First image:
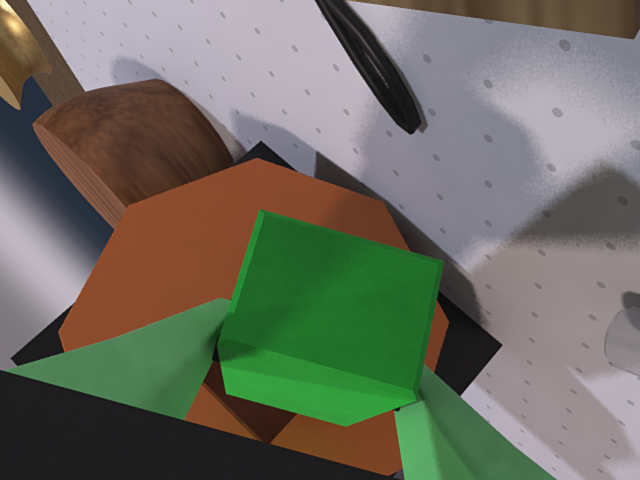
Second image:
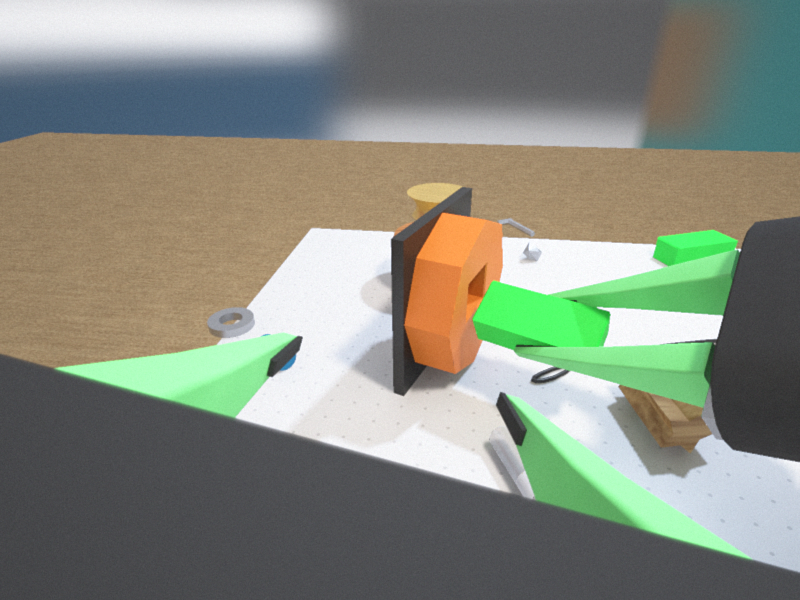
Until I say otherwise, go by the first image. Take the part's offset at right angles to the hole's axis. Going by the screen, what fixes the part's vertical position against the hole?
Bring it higher
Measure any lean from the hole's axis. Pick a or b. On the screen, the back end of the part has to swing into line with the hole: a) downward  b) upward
b
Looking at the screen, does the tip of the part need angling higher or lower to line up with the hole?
Lower
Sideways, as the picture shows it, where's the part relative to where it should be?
Too far right
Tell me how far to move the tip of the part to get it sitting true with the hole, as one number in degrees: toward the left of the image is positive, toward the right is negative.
-4°
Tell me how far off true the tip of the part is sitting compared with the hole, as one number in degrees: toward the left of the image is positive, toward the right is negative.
4°
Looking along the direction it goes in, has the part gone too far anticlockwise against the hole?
Yes
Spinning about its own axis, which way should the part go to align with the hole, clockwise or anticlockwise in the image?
It should go clockwise.
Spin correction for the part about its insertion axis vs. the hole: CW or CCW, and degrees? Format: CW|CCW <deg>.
CW 29
